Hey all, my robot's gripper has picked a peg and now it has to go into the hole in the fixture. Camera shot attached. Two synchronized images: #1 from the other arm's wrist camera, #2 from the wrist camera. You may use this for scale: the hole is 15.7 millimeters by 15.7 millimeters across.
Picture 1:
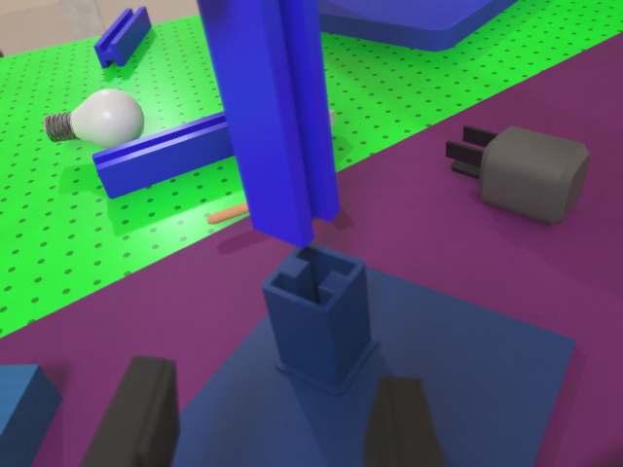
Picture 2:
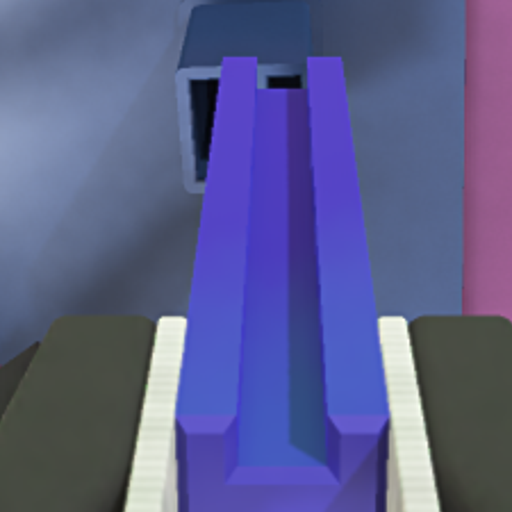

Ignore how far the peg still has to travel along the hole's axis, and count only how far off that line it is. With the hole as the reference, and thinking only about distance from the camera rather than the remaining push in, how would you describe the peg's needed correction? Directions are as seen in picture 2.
Further from the camera
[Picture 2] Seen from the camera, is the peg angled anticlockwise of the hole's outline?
No
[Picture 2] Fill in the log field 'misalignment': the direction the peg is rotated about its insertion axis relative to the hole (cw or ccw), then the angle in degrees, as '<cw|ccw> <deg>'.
cw 2
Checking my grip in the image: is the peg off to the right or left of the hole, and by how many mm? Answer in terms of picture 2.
Right, 4.6 mm
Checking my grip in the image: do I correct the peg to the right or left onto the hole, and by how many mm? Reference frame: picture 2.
Left, 4.6 mm
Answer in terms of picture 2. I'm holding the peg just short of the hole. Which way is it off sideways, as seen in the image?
Right.
